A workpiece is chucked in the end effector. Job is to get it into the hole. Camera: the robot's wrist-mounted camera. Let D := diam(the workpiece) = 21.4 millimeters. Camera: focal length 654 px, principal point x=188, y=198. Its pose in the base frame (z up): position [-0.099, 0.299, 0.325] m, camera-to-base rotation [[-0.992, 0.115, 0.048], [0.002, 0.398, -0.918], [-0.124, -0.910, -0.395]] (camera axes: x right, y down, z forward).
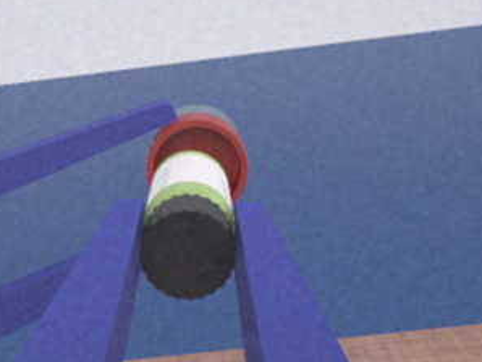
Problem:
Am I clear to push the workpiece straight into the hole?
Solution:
Yes. It's lined up and straight, so slide it straight in.

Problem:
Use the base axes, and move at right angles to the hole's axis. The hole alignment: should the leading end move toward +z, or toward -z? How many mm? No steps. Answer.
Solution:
0 mm

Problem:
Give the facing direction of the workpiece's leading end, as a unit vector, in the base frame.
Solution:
[0.00, -0.99, -0.11]

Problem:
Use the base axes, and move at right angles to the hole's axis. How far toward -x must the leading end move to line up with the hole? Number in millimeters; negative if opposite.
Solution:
2

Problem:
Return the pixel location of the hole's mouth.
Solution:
x=197, y=170

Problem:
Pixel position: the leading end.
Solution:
x=190, y=185

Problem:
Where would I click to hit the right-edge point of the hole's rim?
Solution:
x=241, y=170

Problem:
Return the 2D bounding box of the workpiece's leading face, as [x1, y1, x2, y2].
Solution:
[160, 156, 220, 214]

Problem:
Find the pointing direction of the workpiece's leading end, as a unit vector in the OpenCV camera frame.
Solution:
[0.01, -0.29, 0.96]

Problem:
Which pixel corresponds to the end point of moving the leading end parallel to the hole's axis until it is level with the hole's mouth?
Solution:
x=190, y=170

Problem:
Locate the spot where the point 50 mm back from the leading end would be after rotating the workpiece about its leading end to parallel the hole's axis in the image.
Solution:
x=188, y=250
